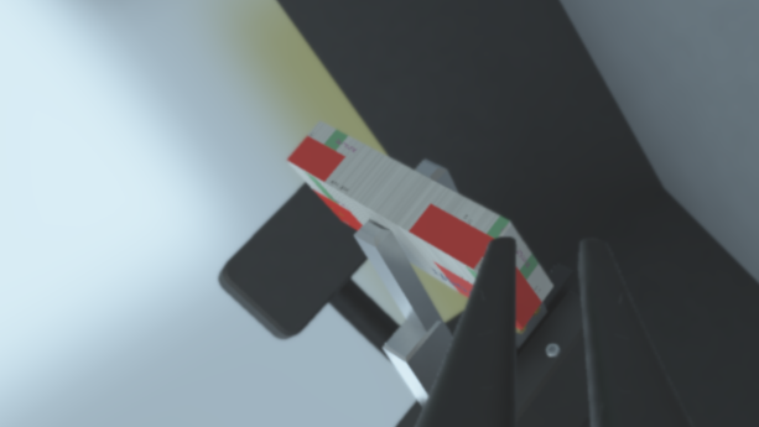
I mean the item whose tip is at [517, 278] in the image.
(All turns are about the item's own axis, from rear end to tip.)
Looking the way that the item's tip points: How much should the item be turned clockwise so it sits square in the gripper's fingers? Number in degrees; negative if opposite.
-7.6
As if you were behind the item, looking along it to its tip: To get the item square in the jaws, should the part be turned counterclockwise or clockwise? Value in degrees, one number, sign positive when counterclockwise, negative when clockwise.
+7.6
